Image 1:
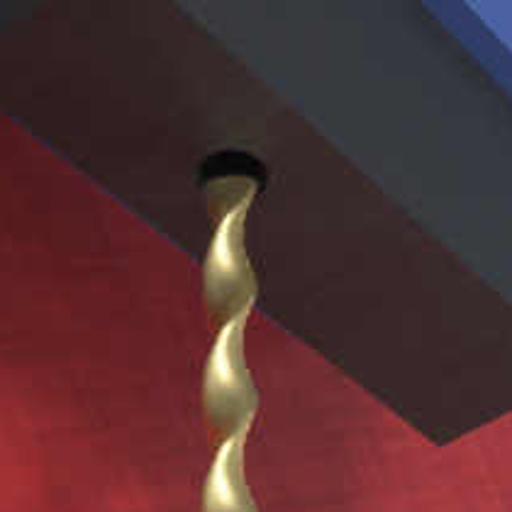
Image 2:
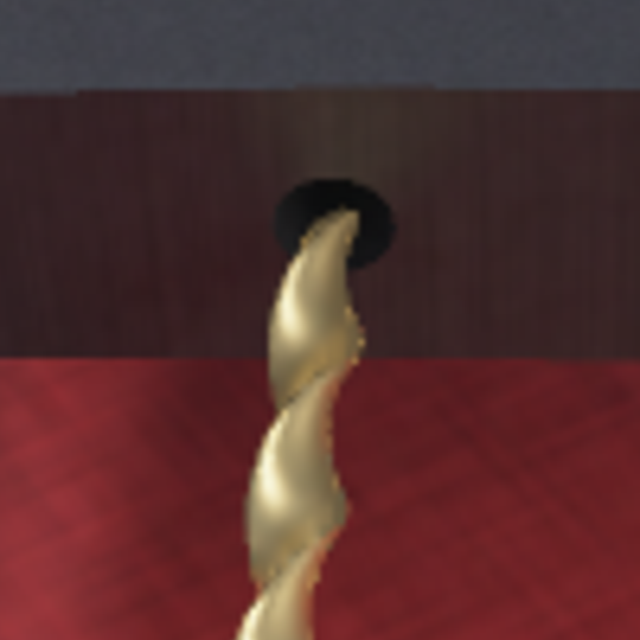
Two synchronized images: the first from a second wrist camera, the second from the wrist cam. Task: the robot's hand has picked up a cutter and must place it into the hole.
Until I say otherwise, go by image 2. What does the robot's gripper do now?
It's lined up and straight, so slide it straight in.
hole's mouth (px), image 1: (232, 177)
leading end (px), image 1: (230, 185)
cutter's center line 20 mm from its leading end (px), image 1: (229, 383)
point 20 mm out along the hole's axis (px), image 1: (231, 373)
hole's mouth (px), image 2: (333, 225)
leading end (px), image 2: (327, 239)
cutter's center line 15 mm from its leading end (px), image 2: (303, 456)
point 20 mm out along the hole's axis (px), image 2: (301, 519)
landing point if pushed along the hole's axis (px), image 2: (329, 225)
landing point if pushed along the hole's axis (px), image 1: (230, 175)
